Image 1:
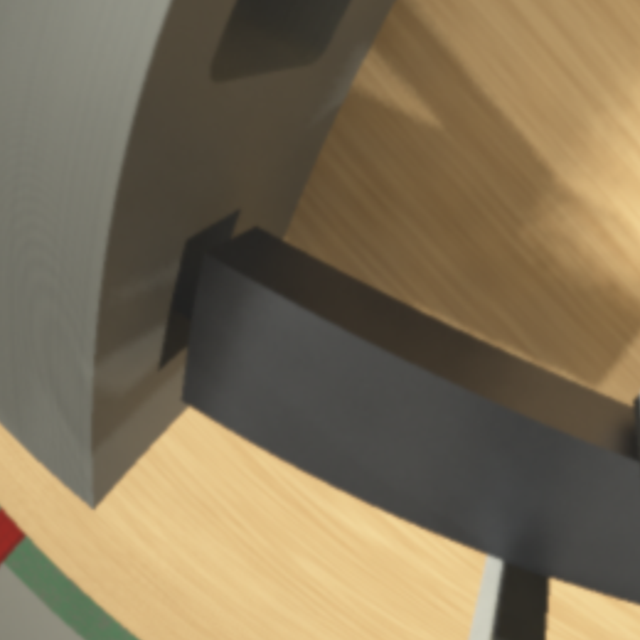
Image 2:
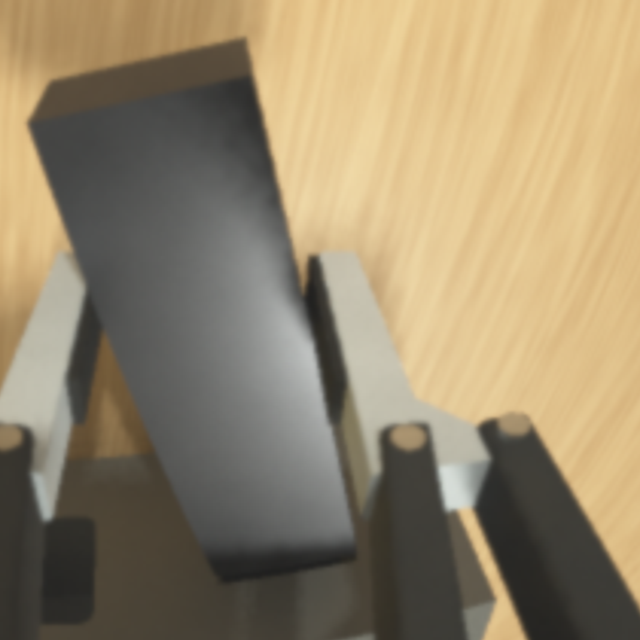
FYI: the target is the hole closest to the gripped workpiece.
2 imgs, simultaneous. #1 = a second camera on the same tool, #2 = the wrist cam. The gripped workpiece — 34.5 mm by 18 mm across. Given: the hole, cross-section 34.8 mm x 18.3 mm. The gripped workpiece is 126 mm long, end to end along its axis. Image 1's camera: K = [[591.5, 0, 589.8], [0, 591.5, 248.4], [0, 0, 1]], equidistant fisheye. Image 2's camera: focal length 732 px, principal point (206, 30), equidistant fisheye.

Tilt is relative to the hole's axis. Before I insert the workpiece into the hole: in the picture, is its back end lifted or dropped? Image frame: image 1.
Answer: Lifted

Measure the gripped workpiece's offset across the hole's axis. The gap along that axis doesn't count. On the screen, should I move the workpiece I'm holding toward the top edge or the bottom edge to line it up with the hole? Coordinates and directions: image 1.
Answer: top

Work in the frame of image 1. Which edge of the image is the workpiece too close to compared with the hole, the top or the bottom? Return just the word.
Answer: bottom

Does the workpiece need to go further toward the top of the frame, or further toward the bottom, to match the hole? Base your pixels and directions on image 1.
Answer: Further toward the top

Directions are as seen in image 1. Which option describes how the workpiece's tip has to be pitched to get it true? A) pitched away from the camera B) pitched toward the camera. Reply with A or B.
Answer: B

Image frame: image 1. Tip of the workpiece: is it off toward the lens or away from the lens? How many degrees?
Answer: Away from the lens, 4.6°

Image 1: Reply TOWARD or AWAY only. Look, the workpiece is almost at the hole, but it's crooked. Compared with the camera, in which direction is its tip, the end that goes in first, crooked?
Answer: AWAY

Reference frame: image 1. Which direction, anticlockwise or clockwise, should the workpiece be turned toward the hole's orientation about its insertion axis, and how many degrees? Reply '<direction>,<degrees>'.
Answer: anticlockwise,4.8

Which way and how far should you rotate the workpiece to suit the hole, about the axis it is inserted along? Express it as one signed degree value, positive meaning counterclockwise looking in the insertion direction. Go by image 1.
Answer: +4.8°
